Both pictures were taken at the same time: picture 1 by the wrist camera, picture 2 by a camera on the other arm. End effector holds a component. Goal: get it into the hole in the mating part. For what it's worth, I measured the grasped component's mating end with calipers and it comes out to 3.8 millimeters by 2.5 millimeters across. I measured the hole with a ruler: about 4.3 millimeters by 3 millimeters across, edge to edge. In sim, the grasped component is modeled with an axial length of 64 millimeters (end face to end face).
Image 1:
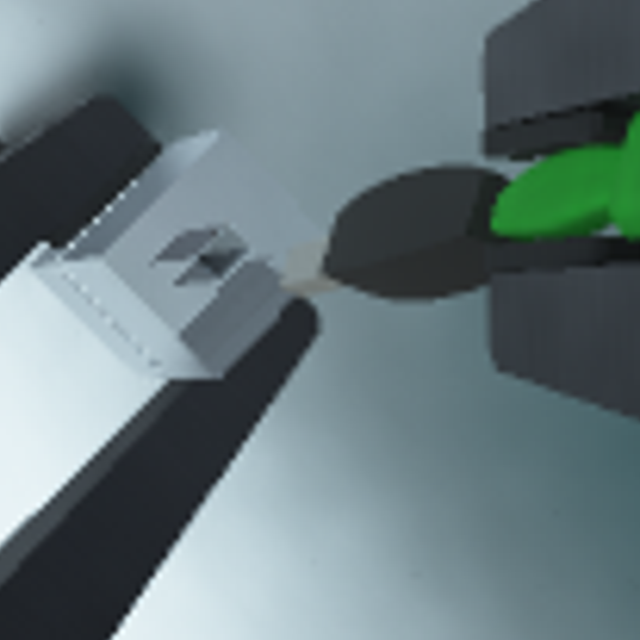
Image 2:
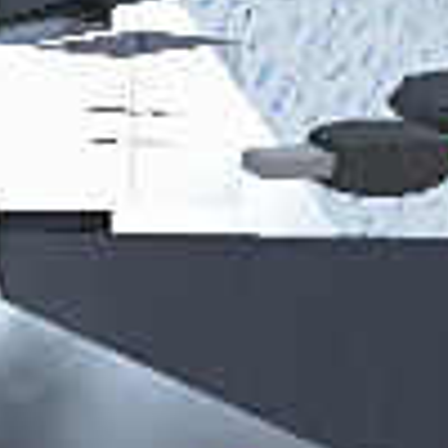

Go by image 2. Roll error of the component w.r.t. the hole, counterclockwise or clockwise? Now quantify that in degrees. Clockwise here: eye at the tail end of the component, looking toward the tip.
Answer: Hard to tell from this view: probably between 1 degree clockwise and 36 degrees counterclockwise. A closer look or another angle would help.
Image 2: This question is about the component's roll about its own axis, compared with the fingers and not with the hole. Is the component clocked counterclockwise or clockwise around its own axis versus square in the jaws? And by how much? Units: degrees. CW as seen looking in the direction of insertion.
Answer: Unclear from this view: somewhere between 36 degrees clockwise and 1 degree counterclockwise. I'd look again from closer, or from another side.
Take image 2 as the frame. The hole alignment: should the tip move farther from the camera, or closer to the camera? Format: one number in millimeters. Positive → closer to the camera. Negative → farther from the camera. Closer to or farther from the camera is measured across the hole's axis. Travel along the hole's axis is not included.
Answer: 0
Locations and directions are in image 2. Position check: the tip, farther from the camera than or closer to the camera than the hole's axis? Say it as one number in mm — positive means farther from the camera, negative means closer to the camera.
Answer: 0
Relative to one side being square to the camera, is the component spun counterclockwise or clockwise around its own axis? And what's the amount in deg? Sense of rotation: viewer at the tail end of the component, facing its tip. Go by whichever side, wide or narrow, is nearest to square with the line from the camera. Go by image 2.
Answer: Hard to tell from this view: probably between 12 degrees counterclockwise and 51 degrees counterclockwise. I'd look again from closer, or from another side.
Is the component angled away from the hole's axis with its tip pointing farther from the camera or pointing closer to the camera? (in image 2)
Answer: Closer
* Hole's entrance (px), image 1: (223, 252)
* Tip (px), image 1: (296, 272)
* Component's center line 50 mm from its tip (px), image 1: (608, 184)
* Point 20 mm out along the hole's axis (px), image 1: (315, 240)
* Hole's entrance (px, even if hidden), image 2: (177, 129)
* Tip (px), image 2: (253, 164)
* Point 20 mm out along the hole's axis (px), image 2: (304, 137)
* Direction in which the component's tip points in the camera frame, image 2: [-0.74, 0.07, -0.67]
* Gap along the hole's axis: 11 mm
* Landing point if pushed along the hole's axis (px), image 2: (178, 161)
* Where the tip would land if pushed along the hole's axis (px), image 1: (245, 277)
